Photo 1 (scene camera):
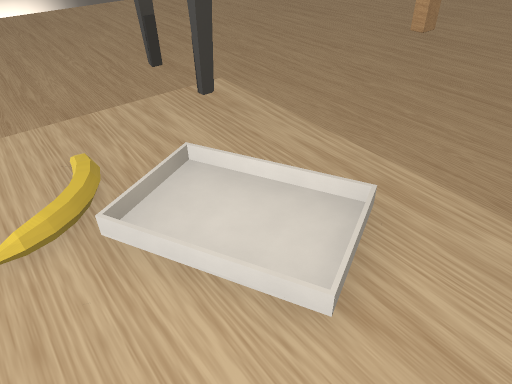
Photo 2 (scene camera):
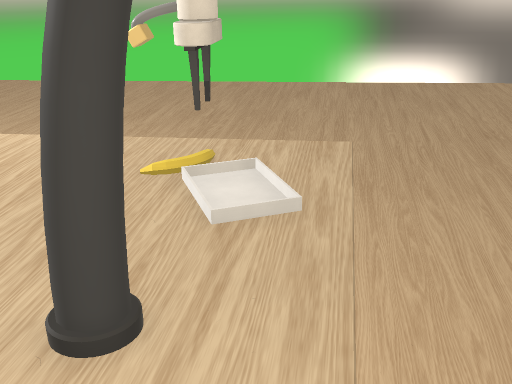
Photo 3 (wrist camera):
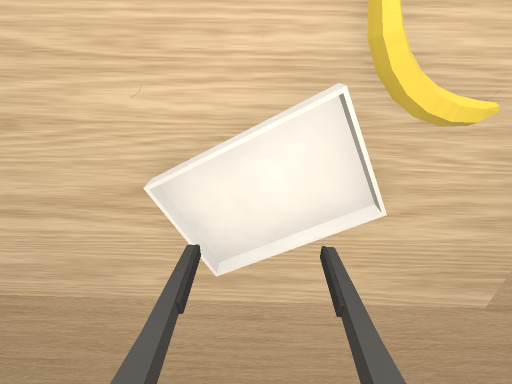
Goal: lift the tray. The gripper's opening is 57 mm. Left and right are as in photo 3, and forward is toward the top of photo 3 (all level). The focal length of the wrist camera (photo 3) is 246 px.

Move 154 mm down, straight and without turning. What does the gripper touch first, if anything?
The tray

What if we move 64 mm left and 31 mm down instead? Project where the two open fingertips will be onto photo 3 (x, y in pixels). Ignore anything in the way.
[104, 212] and [199, 213]

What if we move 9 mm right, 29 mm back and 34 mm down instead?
[230, 247] and [318, 248]

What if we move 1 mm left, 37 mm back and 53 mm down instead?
[220, 238] and [298, 239]

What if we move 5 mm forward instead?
[199, 241] and [321, 243]

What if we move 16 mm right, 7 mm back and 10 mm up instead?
[233, 276] and [359, 278]

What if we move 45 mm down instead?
[216, 201] and [306, 202]

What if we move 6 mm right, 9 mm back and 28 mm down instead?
[223, 228] and [319, 230]
